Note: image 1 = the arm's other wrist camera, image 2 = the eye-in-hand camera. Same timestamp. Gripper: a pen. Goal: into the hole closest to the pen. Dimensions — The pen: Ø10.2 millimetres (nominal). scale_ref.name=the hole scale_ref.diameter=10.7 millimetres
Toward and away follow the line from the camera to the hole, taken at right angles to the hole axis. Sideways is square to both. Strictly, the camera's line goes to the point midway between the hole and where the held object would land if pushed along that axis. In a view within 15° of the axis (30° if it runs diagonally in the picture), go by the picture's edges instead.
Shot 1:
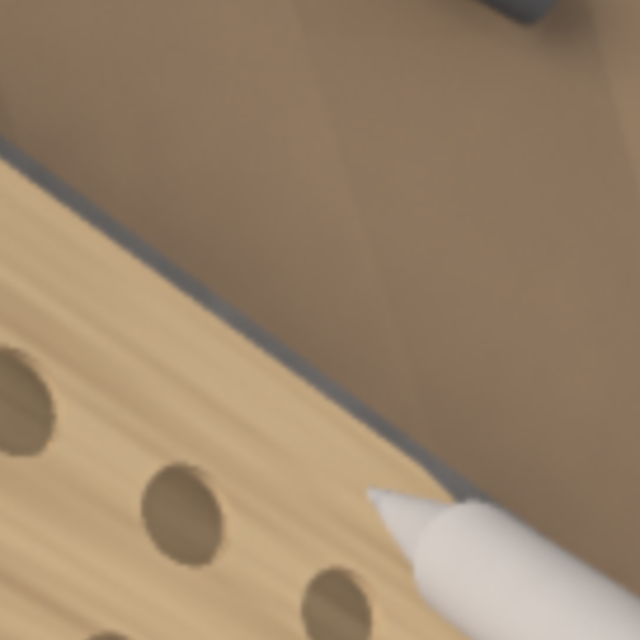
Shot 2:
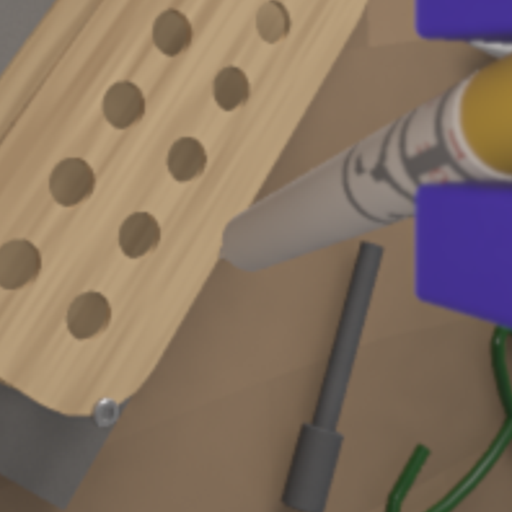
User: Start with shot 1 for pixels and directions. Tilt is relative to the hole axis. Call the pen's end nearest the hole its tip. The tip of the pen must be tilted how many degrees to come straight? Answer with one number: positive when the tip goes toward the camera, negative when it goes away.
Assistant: +18°
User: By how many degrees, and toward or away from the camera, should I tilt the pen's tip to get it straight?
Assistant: 18 degrees, toward the camera.
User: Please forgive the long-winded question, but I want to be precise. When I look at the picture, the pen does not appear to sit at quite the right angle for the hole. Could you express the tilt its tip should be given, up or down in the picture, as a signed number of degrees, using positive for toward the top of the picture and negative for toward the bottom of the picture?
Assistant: -19°
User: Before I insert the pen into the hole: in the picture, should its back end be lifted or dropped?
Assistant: Lifted
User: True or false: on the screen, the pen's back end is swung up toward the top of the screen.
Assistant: False
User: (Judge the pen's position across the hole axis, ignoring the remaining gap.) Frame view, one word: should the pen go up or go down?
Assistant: up
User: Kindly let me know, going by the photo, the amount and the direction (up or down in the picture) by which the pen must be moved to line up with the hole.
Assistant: Up, 3 mm
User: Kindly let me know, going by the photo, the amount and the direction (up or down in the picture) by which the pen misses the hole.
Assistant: Down, 3 mm
